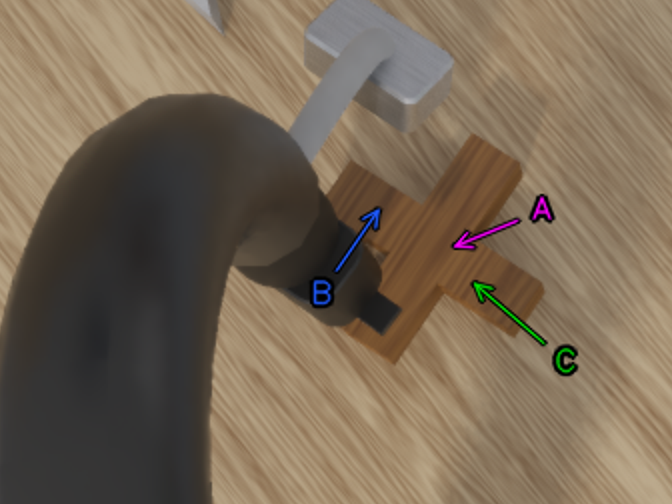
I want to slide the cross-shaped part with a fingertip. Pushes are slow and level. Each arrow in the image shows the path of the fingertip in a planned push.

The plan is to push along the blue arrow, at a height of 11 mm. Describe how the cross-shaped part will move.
It slides, and turns clockwise by about 20° (seen from above).

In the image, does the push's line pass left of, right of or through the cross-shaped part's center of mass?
Left of it

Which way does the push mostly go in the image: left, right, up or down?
up

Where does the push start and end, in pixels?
From (336, 270) to (378, 210)
